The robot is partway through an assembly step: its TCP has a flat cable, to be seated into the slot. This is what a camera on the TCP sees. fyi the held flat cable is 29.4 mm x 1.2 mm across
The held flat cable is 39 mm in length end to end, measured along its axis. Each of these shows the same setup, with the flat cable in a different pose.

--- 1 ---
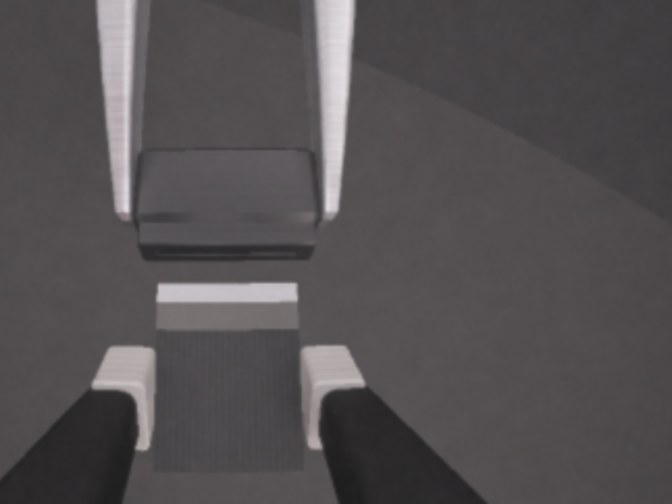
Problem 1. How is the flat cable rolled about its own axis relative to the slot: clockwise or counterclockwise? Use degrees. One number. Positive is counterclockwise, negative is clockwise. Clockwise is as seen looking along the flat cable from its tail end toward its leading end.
0.0
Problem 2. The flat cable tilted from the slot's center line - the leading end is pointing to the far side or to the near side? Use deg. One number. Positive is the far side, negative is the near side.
0.0
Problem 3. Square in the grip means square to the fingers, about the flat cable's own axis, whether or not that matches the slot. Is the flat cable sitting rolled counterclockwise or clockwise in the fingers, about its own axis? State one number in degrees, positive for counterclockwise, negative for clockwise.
0.0

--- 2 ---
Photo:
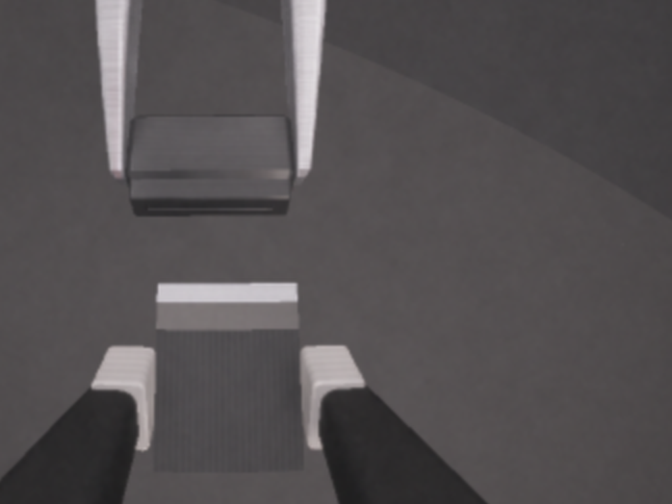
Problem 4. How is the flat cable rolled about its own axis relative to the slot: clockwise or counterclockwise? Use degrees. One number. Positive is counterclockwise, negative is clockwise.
0.0
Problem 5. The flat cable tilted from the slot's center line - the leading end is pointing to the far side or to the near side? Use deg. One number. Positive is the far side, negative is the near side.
0.0
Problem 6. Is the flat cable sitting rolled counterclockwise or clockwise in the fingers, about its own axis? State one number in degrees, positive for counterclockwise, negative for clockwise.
0.0
